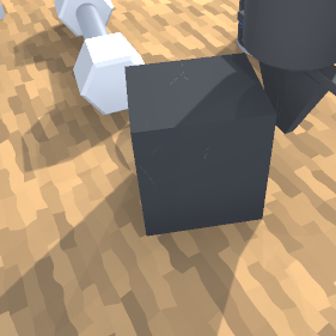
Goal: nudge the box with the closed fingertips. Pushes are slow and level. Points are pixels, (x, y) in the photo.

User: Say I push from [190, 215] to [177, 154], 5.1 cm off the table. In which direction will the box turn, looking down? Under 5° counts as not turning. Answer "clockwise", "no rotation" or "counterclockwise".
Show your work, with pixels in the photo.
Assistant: In the photo, it goes mostly up.
The center of mass is at [195, 145]. Projected to the push's height, it's at [195, 135].
The push's line passes left of the center of mass.
Pushing up, left of the center of mass, turns it clockwise.
Answer: clockwise
